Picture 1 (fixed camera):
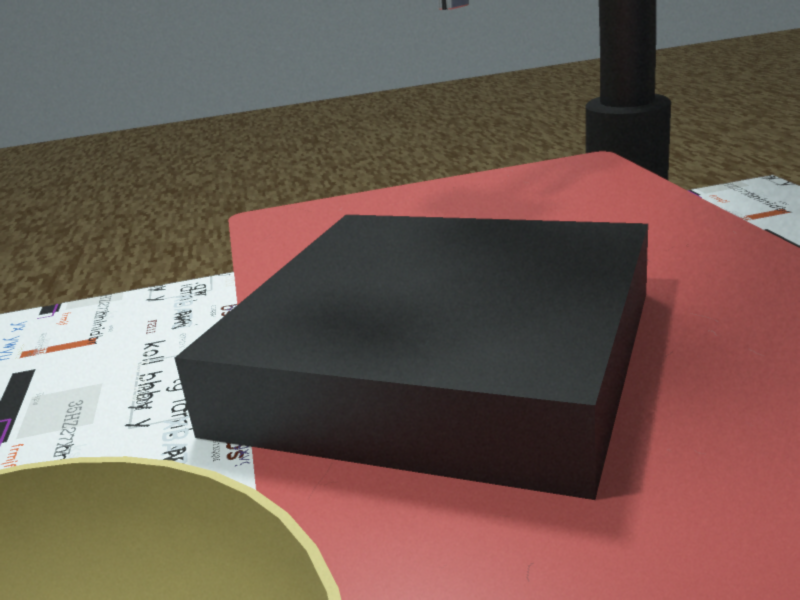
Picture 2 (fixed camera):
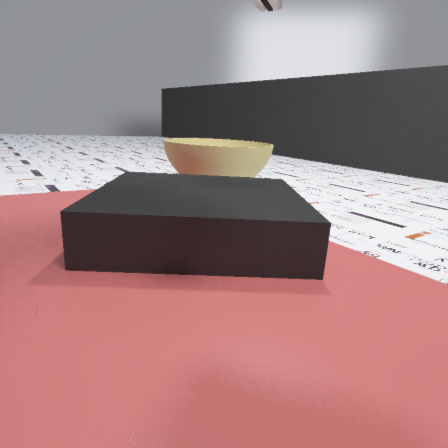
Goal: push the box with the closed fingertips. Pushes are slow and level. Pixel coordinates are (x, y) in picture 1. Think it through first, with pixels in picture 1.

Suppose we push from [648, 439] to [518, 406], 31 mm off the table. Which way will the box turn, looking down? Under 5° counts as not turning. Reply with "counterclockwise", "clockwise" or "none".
Center of mass: [439, 322]
Looking along the push, its line passes 67 mm left of the center of mass.
Pushing on the left turns it clockwise.
Answer: clockwise
